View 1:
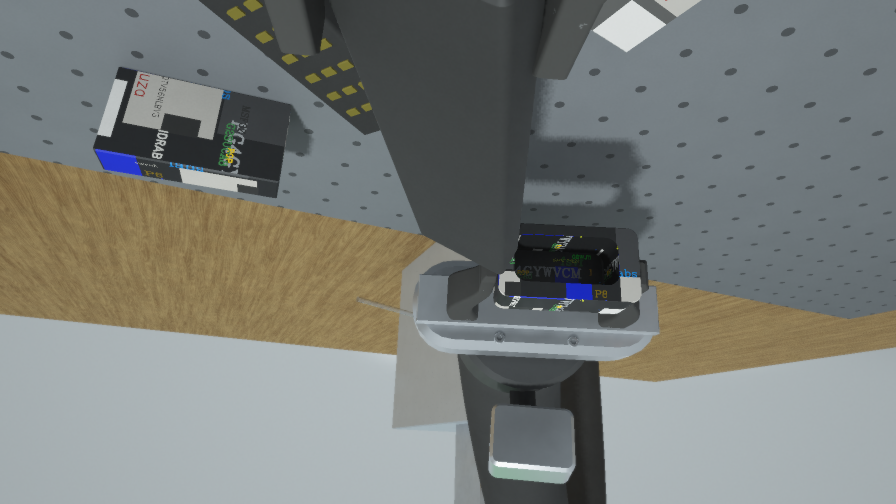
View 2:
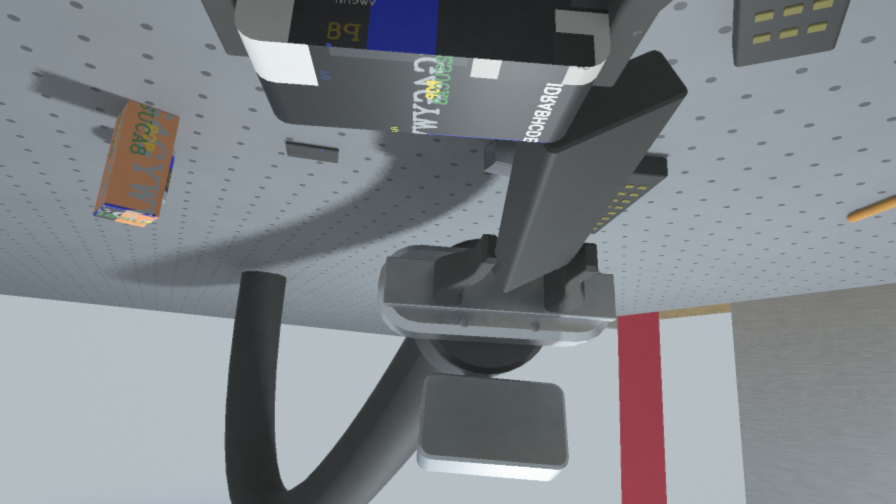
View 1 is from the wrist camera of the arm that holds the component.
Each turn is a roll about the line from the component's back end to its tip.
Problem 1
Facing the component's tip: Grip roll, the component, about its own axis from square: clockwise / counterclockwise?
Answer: counterclockwise
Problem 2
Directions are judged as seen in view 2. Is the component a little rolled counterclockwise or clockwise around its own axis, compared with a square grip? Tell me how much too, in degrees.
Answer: counterclockwise, 27 degrees
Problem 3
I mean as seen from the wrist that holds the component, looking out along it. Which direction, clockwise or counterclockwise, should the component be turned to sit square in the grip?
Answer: counterclockwise
